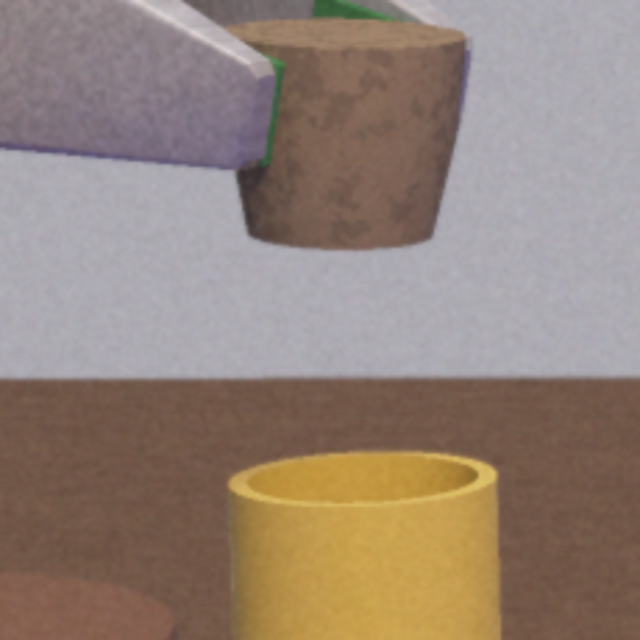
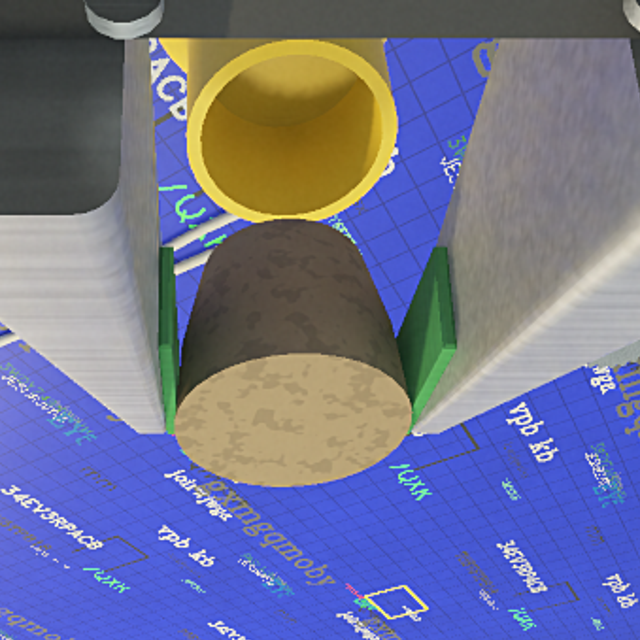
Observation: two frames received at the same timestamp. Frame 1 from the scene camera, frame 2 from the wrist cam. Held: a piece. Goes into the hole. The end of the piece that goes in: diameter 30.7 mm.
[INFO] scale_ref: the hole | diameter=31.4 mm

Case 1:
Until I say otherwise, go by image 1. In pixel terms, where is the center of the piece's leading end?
[340, 233]
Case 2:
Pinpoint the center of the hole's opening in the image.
[363, 478]
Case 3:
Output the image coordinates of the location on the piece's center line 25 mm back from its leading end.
[343, 48]
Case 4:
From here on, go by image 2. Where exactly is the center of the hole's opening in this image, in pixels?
[290, 142]
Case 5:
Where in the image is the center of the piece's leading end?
[282, 280]
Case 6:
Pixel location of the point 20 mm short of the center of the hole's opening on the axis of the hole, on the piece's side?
[297, 220]
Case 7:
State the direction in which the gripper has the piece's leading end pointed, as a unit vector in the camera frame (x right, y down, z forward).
[0.00, -0.88, 0.48]
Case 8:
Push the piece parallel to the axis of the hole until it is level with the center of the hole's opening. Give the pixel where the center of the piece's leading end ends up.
[273, 141]
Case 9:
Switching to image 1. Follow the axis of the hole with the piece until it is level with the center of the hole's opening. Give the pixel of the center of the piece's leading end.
[347, 482]
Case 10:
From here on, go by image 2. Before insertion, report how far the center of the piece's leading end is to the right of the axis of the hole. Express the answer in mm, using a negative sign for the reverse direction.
-3.0
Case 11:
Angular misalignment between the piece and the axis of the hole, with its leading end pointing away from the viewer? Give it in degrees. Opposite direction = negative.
-3
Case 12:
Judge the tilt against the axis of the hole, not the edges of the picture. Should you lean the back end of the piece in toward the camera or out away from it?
toward
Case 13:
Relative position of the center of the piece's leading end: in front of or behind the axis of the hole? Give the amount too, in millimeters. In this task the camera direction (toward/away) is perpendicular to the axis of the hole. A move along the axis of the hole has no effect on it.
In front, 0.5 mm
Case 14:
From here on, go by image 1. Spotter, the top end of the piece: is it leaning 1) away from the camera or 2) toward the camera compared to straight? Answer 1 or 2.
2
